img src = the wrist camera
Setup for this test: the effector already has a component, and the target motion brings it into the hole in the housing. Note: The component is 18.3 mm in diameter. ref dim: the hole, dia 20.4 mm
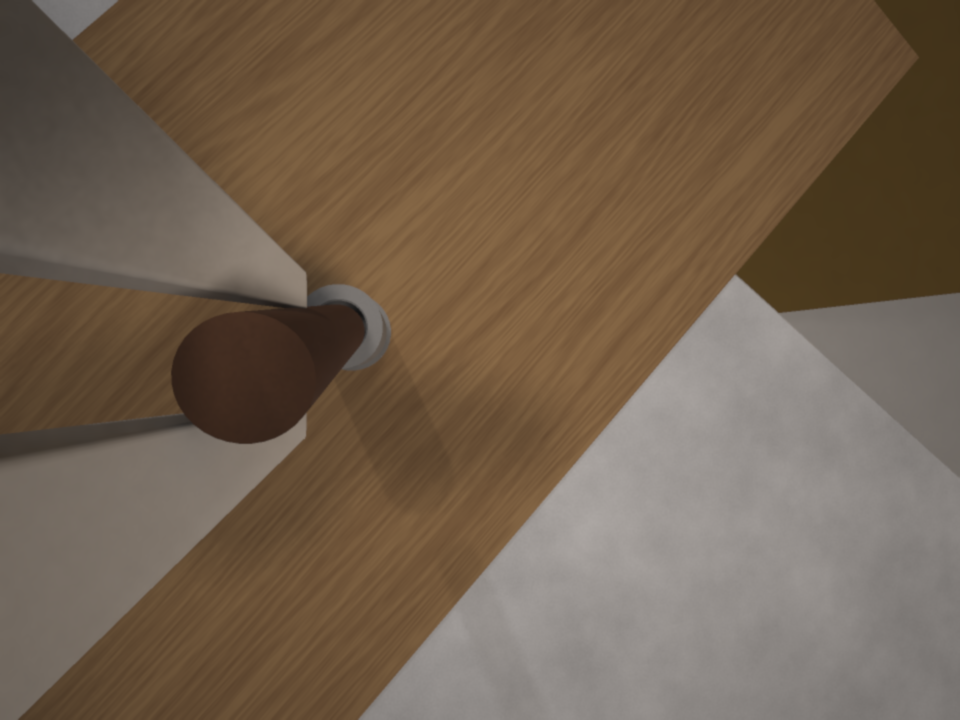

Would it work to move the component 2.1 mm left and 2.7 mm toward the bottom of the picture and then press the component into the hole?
Not yet. That move goes the wrong way. Swing the component's back end 7° toward the top of the picture, pivoting on its tip. Shift the component 2.1 mm left and 2.7 mm toward the top of the picture. Then push it straight in.
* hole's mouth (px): [339, 326]
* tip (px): [337, 330]
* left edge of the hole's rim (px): [312, 326]
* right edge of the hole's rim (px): [366, 326]
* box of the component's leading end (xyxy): [309, 304, 364, 357]
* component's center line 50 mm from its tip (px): [311, 344]
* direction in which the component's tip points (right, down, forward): [-0.19, -0.12, 0.98]

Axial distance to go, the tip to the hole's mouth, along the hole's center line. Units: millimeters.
Can't tell exactly when looking along the axis: probably 15 to 35 mm. A look from the side would help.
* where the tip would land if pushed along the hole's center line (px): [345, 333]
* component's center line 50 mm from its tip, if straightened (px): [307, 320]
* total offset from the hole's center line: 3.4 mm
